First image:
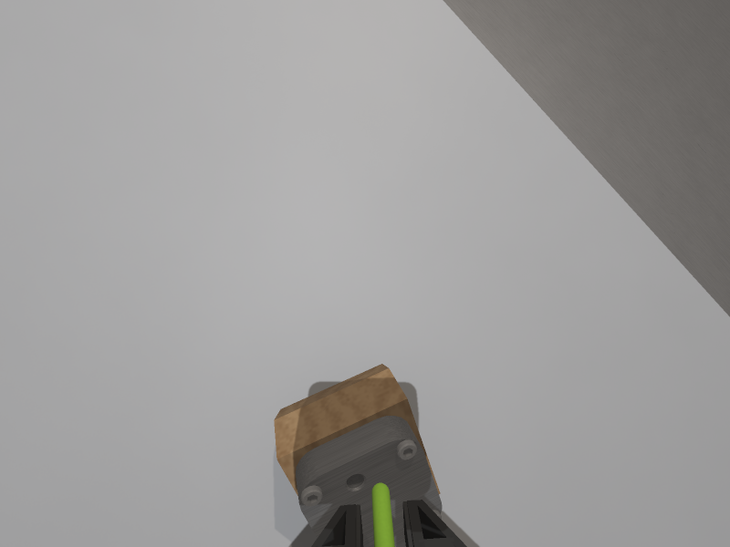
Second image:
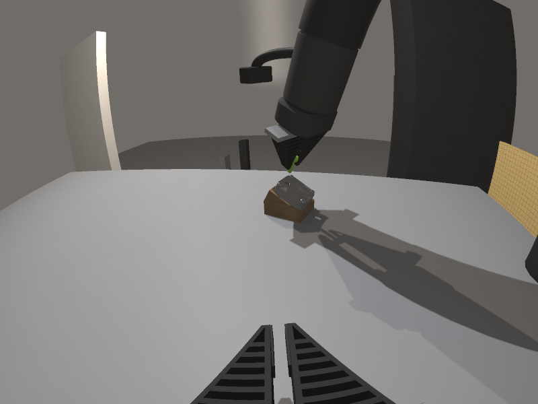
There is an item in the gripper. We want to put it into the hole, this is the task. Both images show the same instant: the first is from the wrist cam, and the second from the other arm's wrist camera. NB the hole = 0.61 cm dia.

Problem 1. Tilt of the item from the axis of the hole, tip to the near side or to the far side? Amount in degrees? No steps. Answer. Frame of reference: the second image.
12° to the far side

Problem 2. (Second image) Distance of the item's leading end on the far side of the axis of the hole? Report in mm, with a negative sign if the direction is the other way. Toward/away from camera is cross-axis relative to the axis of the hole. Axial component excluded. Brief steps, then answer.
The second image: tip at (289, 172), hole at (287, 183)
The first image: tip at (380, 485), hole at (355, 482)
Let g be the gap along the axis, d the offset away from the second image's camera, and s the offset to the right in the second image
s ≈ -4.8 mm
In the second image it looks 14.0 mm out along the axis: 0.86 g + 0.52 d = 14.0
In the first image it looks 6.8 mm across the axis (right is positive): 0.94 d + 0.34 s = 6.8
Solving: g = 10.9 mm, d = 9.0 mm
Answer: 9.0

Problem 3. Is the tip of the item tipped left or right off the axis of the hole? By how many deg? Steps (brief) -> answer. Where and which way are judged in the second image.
Tip at (289, 172)
10 mm back along its center line: (291, 167)
If it were straight, that would be at (292, 167)
The difference has a component of 1.0 px left
At about 0.73 px/mm, that's 1.0 / 0.73 = 1.4 mm
Its rear end leans asin(1.4 / 10) = 8° that way, so its tip points right
Answer: 8° right
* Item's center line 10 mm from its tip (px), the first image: (382, 515)
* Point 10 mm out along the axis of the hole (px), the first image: (363, 508)
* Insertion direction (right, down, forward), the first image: [-0.26, -0.32, 0.91]
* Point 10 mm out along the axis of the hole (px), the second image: (290, 177)
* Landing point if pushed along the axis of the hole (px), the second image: (286, 178)
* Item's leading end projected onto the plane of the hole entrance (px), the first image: (370, 458)

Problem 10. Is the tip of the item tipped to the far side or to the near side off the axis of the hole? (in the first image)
Far side

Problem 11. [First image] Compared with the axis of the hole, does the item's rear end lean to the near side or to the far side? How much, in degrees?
4° to the near side
